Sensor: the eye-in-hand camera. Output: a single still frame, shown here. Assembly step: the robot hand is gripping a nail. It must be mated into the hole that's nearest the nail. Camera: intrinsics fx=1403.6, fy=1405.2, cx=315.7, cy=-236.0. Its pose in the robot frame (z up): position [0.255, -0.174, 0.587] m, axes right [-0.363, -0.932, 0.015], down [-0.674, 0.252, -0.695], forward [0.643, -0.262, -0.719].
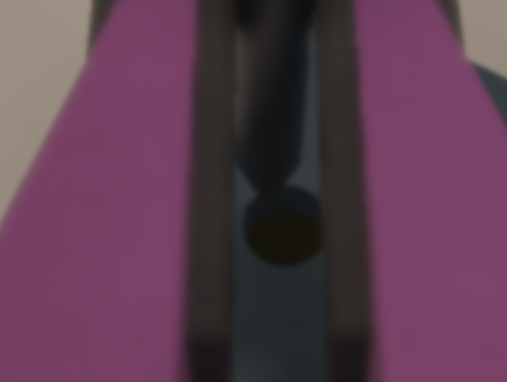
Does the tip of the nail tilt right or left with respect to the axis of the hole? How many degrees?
Left, 2°

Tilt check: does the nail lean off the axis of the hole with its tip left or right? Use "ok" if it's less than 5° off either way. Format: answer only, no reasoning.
ok

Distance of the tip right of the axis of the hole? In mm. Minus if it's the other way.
-2

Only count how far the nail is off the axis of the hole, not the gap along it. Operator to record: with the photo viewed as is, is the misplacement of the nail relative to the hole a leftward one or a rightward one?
Leftward
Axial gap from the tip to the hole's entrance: 2 mm
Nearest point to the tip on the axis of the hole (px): (285, 212)
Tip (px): (265, 199)
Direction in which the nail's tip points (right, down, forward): [-0.05, 0.68, 0.73]

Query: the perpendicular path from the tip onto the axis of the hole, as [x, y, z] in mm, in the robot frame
[-1.8, -1.2, 0.0]
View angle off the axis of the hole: 26°
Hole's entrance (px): (285, 224)
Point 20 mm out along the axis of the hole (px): (285, 110)
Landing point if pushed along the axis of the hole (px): (266, 211)

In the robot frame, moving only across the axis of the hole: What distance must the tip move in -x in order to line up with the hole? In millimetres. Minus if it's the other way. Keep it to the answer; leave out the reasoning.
2

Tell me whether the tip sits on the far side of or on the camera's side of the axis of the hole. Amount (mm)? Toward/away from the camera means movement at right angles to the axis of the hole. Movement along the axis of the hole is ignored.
Far side, 1 mm

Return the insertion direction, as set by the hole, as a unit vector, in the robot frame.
[0.00, 0.00, -1.00]

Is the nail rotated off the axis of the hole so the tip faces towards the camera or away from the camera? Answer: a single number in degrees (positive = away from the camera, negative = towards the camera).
1

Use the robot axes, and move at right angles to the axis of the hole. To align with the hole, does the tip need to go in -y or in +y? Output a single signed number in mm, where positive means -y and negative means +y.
1
